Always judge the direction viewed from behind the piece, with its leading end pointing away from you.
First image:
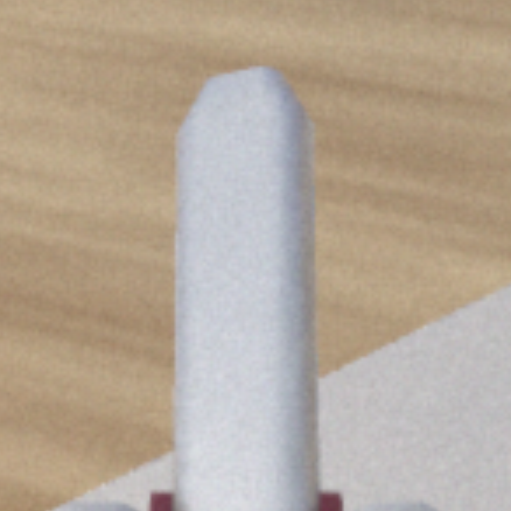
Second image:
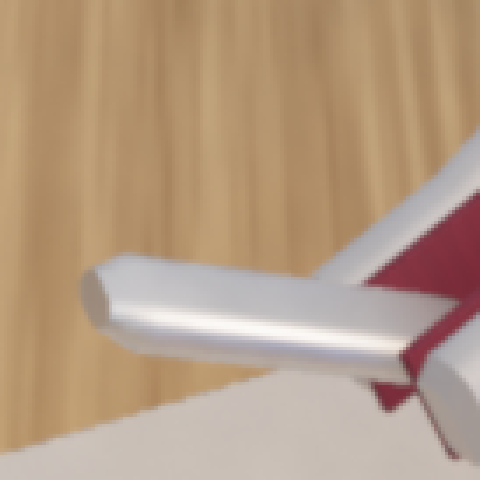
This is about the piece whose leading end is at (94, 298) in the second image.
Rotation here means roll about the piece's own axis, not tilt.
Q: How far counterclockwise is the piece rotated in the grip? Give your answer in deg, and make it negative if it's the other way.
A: 24

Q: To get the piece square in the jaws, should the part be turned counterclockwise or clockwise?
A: Clockwise
